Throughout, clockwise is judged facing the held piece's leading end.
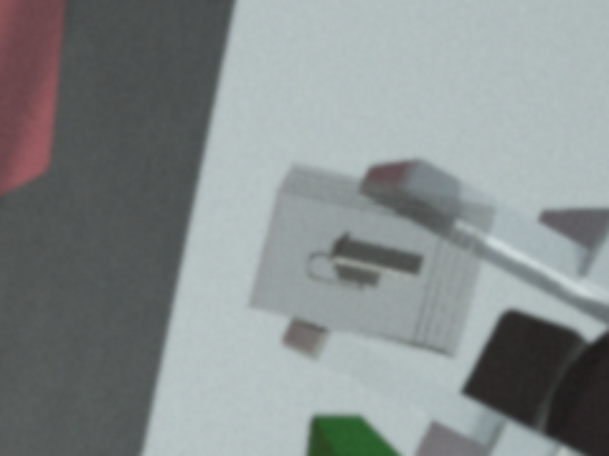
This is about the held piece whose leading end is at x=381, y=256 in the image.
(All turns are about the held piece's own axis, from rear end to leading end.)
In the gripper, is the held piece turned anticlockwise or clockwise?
Anticlockwise
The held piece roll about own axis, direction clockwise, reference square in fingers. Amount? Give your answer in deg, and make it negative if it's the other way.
-12.4
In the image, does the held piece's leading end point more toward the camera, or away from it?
Toward
